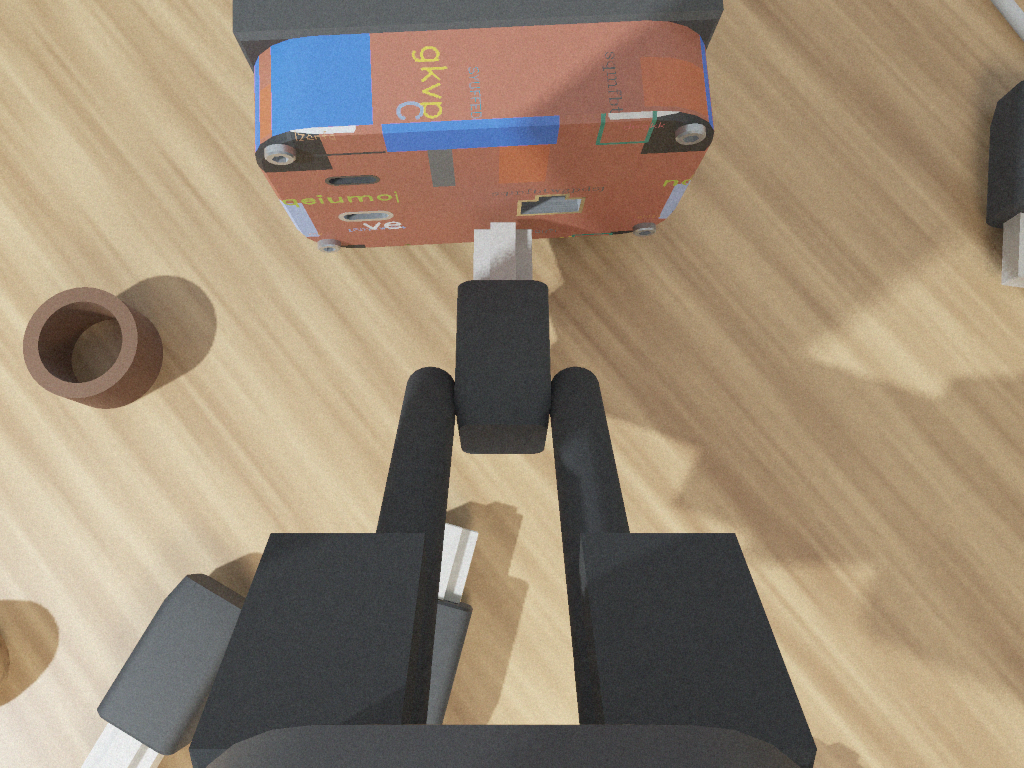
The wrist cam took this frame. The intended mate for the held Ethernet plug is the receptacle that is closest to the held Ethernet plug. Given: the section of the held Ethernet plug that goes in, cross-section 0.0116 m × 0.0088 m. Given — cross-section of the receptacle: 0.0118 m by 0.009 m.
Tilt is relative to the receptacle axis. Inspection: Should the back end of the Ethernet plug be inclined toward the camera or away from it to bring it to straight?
The back end should be inclined 18° away from the camera.
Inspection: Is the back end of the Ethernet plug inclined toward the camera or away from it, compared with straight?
The back end is inclined 18° toward the camera.
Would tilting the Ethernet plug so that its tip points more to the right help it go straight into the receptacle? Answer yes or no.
no
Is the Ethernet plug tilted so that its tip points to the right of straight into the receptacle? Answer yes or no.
yes
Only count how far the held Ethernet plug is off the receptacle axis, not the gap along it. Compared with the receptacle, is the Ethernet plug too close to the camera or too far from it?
Too far
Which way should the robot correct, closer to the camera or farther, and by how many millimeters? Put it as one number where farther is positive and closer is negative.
-5 mm
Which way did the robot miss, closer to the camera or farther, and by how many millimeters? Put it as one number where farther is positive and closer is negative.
+5 mm
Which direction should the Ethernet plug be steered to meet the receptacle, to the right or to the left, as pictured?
It should be steered to the right.
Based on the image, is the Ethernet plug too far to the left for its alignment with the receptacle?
Yes
